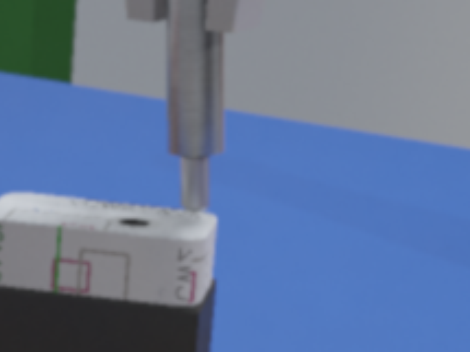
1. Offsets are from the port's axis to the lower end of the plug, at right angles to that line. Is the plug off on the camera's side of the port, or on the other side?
the other side

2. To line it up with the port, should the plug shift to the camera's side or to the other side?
the camera's side

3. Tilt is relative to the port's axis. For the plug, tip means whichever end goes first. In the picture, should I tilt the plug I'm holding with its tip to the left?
Yes

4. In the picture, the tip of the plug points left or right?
right

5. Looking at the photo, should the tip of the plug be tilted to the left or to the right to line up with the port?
To the left.

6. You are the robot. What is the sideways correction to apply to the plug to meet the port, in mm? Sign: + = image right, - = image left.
-11.2 mm
